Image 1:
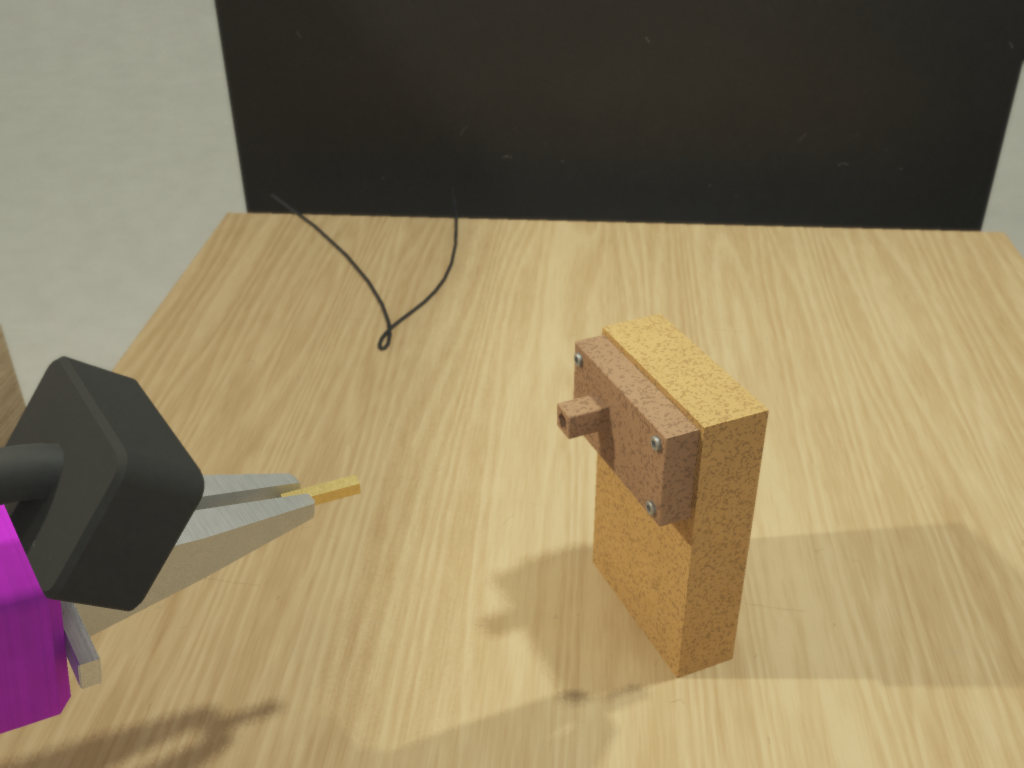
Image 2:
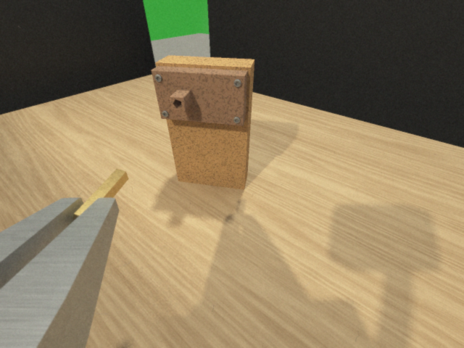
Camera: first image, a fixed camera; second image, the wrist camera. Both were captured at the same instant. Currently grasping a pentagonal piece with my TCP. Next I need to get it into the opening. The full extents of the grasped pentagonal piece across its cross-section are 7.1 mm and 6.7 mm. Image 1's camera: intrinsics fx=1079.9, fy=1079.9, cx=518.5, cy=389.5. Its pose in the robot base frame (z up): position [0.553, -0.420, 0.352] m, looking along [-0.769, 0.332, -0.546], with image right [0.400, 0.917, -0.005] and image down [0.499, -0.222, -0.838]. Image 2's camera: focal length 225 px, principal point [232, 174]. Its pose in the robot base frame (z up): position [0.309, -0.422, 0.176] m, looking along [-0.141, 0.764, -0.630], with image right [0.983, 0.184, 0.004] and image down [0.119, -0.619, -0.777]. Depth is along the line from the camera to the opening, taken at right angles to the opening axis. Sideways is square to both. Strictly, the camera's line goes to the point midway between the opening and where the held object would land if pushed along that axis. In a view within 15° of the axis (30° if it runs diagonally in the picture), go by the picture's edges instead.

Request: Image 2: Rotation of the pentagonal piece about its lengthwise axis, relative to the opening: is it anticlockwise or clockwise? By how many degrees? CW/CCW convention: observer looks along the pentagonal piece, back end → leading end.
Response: Unclear from this view: somewhere between 9 deg clockwise and 21 deg anticlockwise. A closer look or another angle would help.
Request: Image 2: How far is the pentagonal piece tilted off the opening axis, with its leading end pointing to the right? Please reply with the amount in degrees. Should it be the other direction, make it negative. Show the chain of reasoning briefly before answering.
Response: Leading end at [121, 174]
10 mm back along its center line: [109, 188]
If it were straight, that would be at [108, 188]
The difference has a component of 0.2 px to the right
At about 2.46 px/mm, that's 0.2 / 2.46 = 0.1 mm
Its back end leans asin(0.1 / 10) = 1° that way, so its leading end points to the left
Answer: -1
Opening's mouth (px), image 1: [562, 421]
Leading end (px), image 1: [357, 483]
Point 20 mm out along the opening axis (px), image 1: [516, 433]
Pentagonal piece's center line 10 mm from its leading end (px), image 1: [331, 490]
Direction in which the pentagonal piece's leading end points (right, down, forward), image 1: [0.91, -0.22, 0.35]
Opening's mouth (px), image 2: [177, 104]
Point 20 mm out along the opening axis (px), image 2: [166, 115]
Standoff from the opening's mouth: 85.3 mm
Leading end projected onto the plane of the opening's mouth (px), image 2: [184, 104]
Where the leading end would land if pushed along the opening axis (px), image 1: [568, 429]
